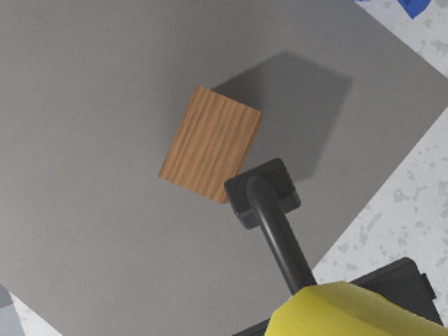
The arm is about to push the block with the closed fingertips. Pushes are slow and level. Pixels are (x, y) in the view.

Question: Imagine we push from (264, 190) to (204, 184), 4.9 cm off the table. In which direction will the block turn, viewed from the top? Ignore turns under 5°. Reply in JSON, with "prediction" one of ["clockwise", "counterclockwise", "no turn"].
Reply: {"prediction": "clockwise"}
